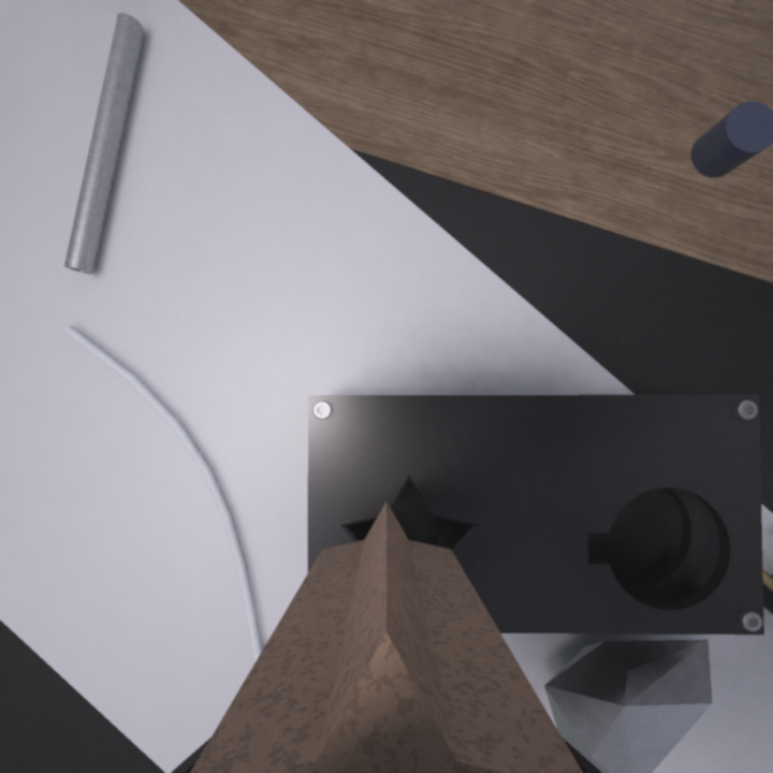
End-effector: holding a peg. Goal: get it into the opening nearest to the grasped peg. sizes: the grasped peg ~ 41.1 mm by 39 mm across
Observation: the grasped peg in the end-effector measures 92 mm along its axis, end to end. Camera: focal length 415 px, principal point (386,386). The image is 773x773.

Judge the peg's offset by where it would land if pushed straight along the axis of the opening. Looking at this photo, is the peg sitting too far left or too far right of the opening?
It's sitting too far left.

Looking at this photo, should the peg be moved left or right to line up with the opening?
It should be moved right.

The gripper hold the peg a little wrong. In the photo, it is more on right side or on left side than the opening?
Left side

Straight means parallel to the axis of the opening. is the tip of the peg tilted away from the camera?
yes
